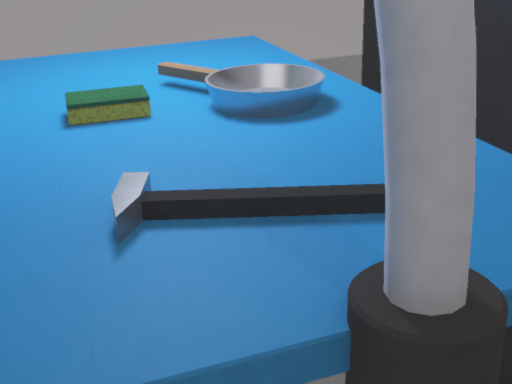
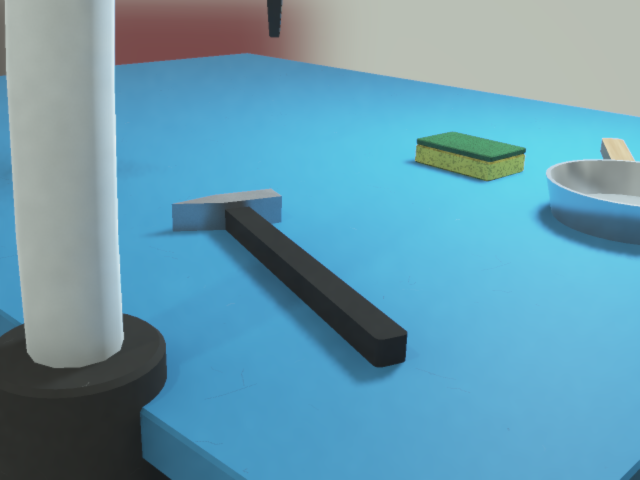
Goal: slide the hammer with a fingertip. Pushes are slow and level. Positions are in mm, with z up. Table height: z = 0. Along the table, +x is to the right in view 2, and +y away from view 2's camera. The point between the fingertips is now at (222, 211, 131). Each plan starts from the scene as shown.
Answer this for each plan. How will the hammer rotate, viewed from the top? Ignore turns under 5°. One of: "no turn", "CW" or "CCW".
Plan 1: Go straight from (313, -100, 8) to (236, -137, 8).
CW
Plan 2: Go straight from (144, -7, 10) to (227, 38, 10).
CW
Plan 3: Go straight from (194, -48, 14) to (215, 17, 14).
CCW
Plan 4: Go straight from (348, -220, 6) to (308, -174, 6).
no turn
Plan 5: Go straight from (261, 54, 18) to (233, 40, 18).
no turn
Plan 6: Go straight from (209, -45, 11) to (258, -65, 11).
CCW
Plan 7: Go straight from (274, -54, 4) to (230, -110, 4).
CW
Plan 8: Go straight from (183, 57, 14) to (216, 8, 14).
no turn
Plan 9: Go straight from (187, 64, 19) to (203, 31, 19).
no turn
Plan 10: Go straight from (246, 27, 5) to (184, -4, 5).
CW
